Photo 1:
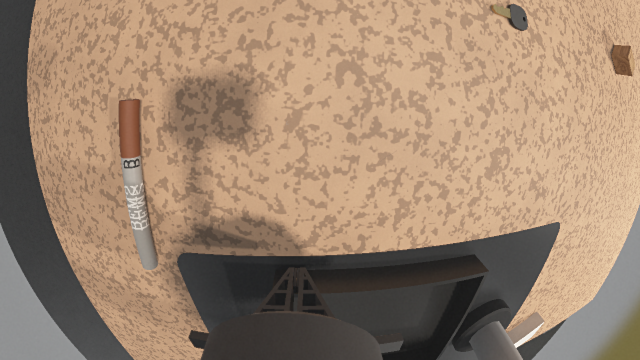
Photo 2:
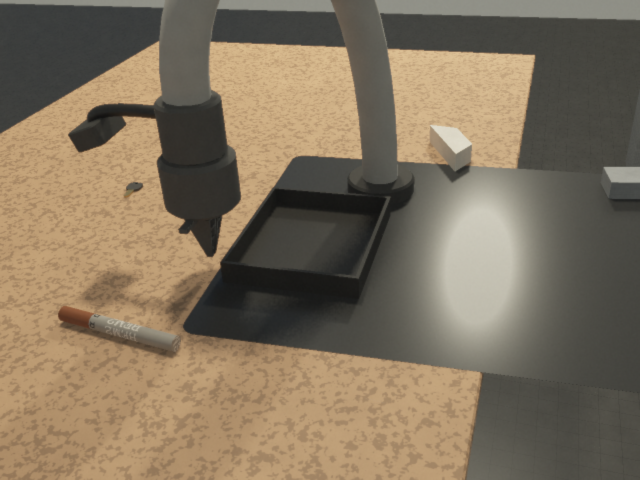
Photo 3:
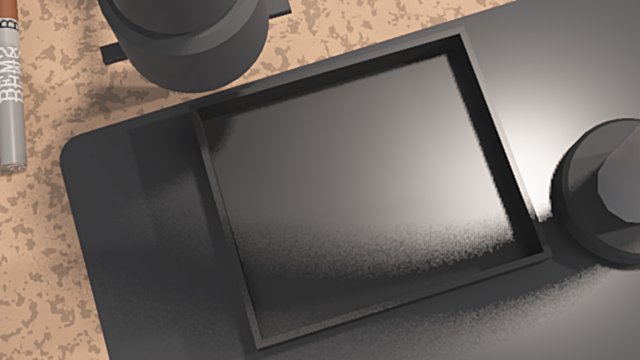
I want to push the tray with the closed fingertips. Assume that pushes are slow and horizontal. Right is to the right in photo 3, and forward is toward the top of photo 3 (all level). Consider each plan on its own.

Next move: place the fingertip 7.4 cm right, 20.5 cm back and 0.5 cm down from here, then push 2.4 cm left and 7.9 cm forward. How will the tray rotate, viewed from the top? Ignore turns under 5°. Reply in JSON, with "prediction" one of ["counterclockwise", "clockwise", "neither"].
{"prediction": "clockwise"}

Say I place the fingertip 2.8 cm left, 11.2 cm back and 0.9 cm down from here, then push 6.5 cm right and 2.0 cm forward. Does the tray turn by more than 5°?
No.

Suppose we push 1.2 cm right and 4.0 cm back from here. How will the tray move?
It slides, and turns counterclockwise by about 10° (seen from above).

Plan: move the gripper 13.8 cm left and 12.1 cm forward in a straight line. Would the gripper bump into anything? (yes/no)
no

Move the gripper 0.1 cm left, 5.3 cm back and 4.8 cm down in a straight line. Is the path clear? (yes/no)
no

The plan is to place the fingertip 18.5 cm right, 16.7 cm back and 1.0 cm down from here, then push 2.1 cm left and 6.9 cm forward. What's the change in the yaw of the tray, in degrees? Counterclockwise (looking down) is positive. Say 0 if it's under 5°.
11

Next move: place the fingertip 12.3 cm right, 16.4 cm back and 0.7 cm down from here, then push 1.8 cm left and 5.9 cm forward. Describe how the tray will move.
It slides along with almost no turn.

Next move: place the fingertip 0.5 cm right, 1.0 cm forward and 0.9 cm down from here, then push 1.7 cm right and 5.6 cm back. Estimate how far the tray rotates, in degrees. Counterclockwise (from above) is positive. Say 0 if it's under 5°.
12

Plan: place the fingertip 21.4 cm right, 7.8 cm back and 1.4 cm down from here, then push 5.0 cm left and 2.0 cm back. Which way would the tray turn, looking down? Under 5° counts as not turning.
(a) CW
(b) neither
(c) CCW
a

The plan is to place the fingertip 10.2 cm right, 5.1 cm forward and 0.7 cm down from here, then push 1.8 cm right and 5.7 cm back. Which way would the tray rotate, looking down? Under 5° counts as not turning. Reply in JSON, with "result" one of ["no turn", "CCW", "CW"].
{"result": "CW"}

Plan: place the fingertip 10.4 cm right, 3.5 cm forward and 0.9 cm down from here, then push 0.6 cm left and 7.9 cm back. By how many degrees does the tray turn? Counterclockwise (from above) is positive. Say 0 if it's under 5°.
0

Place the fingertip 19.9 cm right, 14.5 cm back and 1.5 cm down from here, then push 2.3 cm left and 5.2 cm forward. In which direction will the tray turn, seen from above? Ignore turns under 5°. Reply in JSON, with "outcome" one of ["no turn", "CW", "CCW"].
{"outcome": "CCW"}

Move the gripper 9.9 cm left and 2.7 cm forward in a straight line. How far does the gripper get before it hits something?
All the way

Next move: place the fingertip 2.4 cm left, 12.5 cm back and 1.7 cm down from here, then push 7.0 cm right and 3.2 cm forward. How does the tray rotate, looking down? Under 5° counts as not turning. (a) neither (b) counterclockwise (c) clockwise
a
